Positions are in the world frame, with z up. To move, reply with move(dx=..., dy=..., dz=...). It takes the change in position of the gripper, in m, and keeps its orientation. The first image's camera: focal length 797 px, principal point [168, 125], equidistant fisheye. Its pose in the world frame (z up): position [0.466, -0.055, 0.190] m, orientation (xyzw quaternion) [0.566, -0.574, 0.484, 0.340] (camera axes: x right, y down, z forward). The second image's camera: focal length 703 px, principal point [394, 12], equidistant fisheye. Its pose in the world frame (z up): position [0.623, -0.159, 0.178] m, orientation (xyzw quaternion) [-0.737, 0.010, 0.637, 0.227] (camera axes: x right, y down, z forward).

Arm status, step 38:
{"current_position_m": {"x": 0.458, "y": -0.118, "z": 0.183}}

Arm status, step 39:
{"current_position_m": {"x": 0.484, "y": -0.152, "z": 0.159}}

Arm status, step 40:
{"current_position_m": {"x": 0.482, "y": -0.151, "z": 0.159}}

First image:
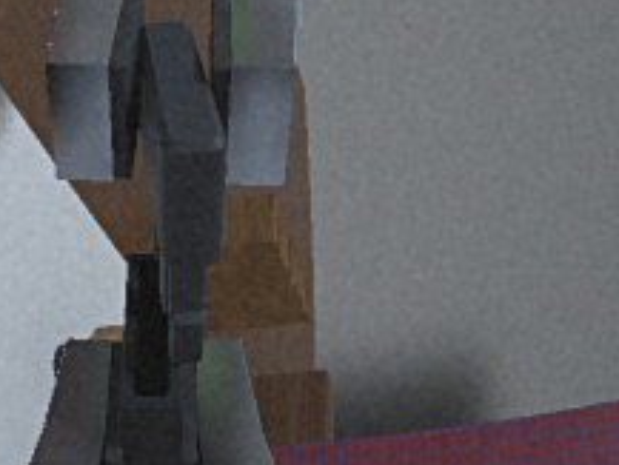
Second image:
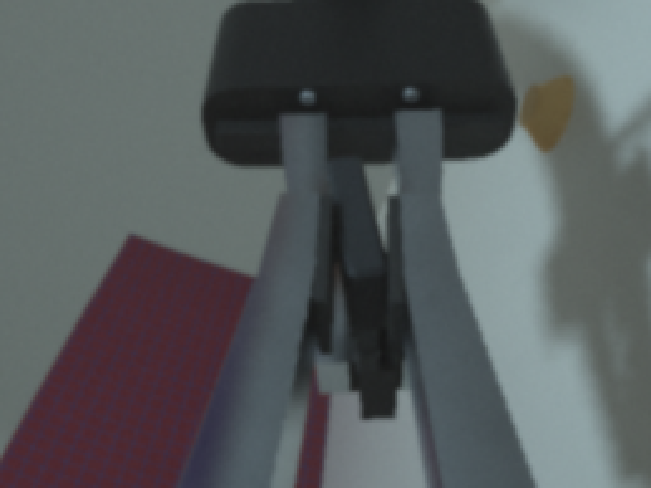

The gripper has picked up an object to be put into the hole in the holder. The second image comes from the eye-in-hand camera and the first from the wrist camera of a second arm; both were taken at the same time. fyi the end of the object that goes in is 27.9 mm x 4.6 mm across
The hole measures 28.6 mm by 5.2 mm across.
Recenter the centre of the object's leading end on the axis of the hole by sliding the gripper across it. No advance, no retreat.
move(dx=-0.002, dy=0.004, dz=-0.003)
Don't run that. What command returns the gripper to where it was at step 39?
move(dx=0.002, dy=-0.001, dz=0.000)
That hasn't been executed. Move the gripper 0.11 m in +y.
move(dx=0.000, dy=0.110, dz=0.000)
